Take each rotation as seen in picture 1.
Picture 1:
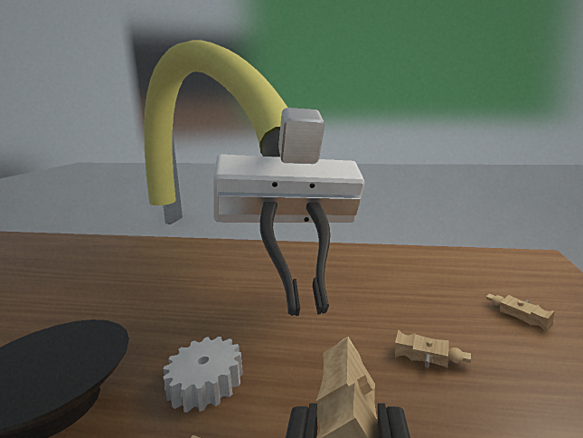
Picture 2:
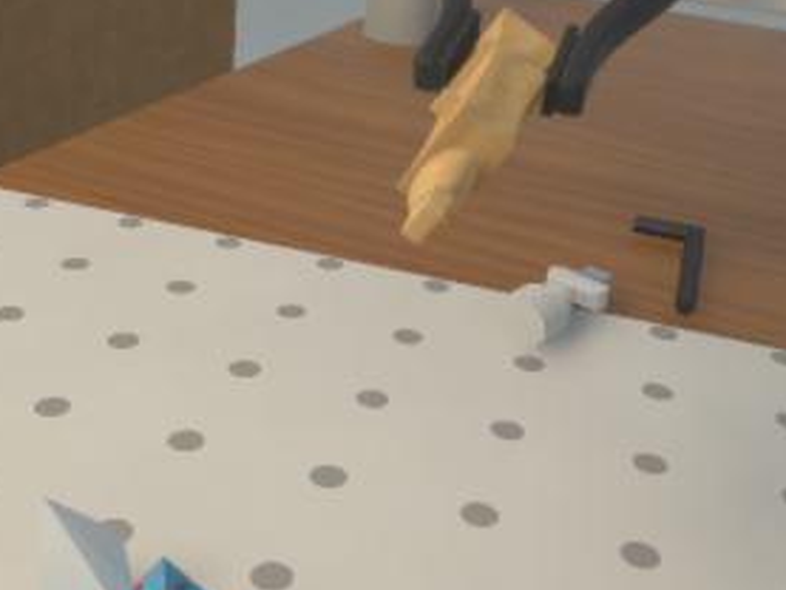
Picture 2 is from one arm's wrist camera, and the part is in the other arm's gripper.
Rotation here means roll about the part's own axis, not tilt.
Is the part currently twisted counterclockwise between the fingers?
yes
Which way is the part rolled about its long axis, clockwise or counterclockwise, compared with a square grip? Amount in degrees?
31° counterclockwise
